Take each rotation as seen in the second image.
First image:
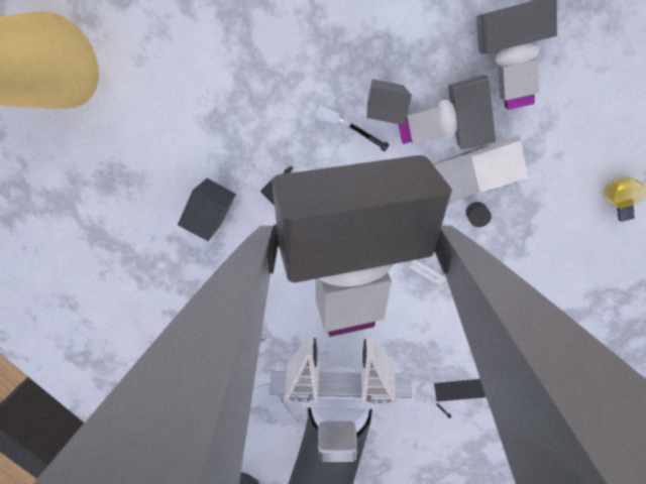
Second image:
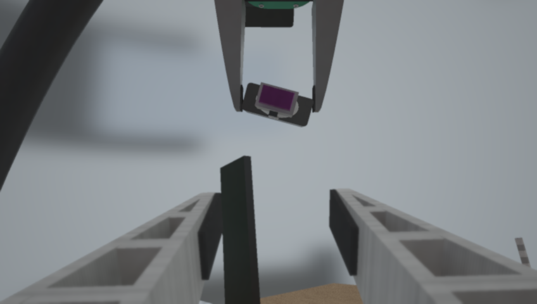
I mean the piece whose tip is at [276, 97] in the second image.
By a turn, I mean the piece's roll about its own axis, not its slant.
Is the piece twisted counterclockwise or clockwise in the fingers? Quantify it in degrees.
14.5 degrees clockwise
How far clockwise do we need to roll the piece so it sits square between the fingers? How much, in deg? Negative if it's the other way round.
-14.5
